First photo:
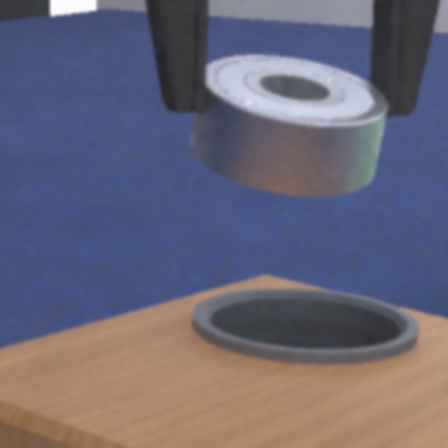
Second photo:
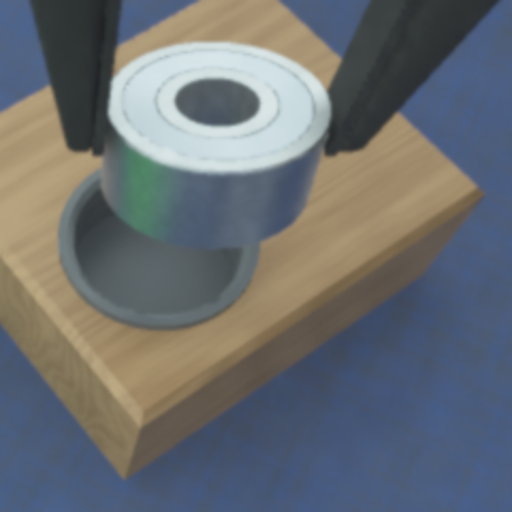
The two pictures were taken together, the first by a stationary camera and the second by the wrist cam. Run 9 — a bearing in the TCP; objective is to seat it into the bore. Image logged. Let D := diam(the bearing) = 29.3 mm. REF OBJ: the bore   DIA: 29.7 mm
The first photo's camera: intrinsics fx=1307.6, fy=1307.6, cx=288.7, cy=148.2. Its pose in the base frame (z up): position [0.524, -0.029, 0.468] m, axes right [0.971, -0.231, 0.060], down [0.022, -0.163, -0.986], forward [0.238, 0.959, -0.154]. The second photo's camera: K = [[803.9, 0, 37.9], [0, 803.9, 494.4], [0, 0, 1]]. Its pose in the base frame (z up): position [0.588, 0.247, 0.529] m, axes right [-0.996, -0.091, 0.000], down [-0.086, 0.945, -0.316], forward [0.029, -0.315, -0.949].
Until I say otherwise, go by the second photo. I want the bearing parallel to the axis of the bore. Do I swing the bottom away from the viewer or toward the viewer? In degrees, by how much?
Away, 13°
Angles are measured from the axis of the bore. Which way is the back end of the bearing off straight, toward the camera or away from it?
Away from the camera, by 13°.
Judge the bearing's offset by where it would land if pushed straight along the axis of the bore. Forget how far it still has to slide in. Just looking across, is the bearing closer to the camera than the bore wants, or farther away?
closer
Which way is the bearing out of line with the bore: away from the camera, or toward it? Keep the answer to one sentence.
It is out of line toward the camera.
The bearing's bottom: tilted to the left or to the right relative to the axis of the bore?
Right
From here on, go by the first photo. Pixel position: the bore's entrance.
[305, 317]
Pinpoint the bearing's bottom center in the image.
[282, 156]
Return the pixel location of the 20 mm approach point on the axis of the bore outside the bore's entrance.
[314, 190]
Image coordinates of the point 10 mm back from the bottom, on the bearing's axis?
[293, 96]
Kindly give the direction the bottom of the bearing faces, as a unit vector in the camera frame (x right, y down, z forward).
[-0.16, 0.91, 0.37]
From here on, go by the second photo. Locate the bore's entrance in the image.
[158, 236]
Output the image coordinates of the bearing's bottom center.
[204, 179]
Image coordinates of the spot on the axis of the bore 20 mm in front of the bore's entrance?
[178, 153]
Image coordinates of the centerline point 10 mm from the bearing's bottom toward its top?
[215, 113]
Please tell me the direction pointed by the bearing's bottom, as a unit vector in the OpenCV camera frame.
[0.03, 0.54, 0.84]
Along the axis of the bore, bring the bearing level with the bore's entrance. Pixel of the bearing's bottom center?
[176, 276]
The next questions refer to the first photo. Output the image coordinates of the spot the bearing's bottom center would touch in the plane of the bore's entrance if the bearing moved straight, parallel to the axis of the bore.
[273, 303]
